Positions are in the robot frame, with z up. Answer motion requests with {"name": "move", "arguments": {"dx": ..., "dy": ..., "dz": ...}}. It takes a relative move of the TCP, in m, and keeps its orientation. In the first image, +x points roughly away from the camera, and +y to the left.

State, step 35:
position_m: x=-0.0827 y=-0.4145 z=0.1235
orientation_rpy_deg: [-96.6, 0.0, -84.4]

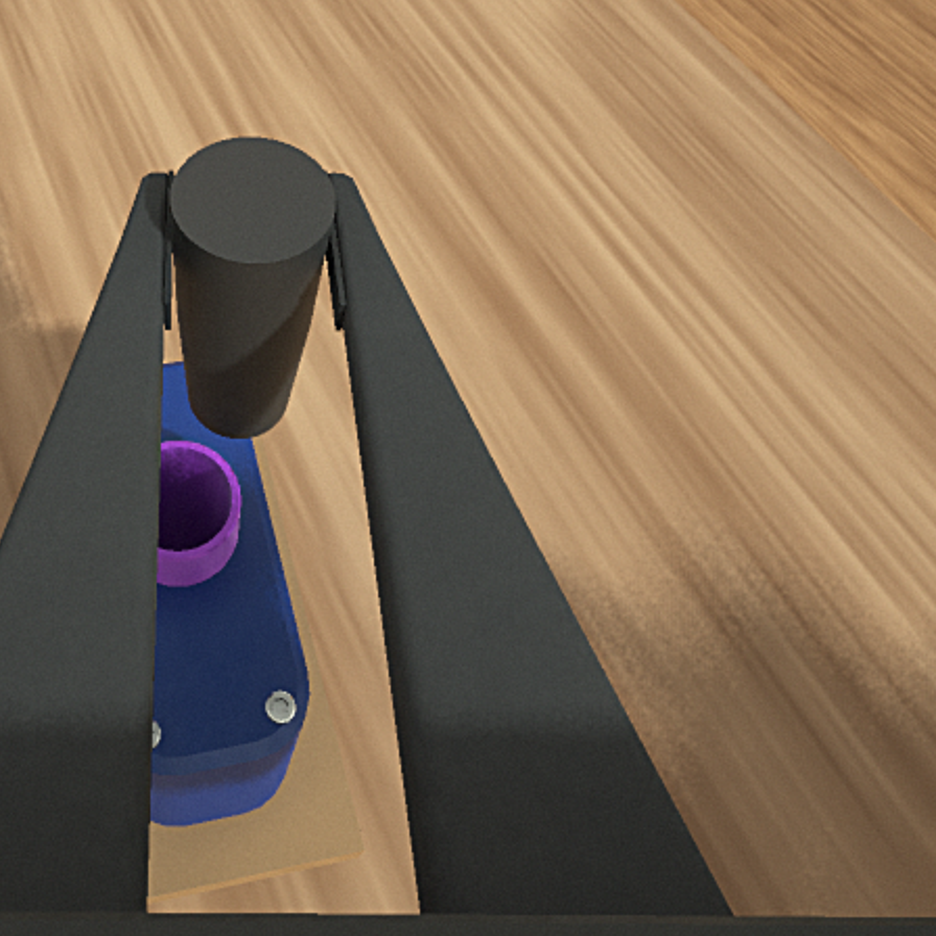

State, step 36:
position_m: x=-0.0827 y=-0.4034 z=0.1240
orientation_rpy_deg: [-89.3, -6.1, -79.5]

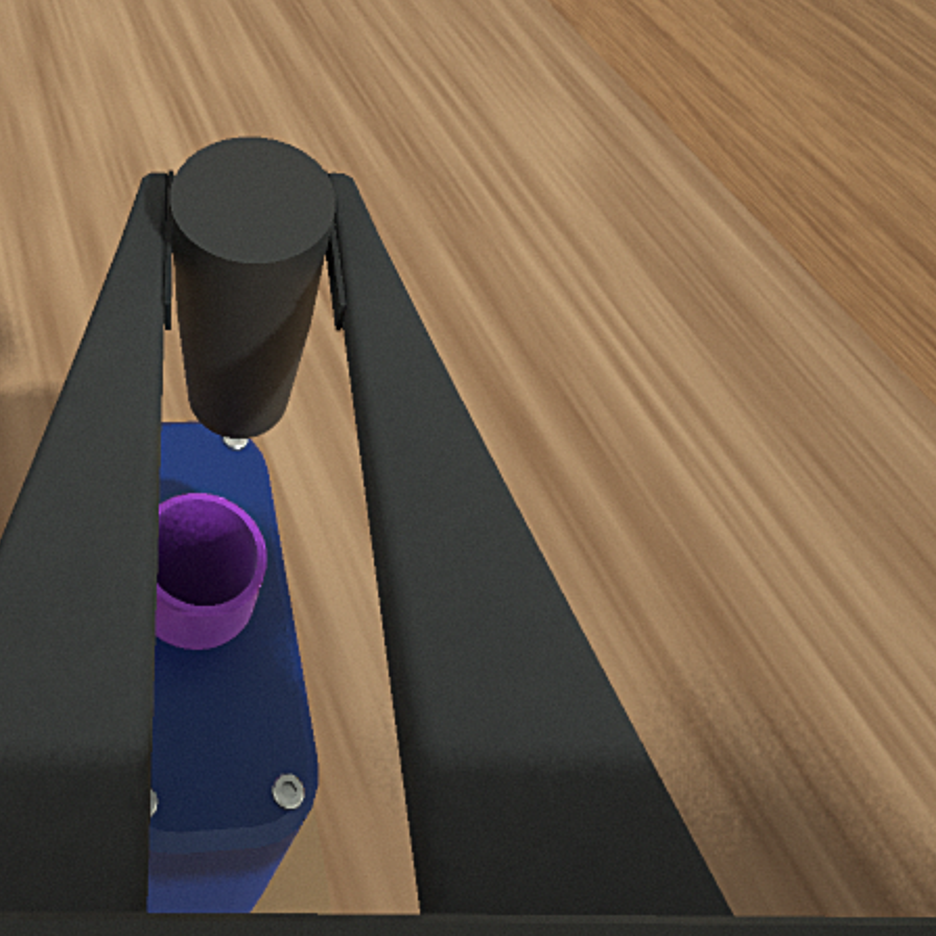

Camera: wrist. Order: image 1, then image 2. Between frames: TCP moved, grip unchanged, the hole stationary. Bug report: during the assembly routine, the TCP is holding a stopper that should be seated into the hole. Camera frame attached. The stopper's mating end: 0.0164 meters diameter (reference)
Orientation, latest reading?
[-89.3, -6.1, -79.5]
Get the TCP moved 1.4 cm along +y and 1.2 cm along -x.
{"name": "move", "arguments": {"dx": -0.0120, "dy": 0.0140, "dz": 0.0000}}
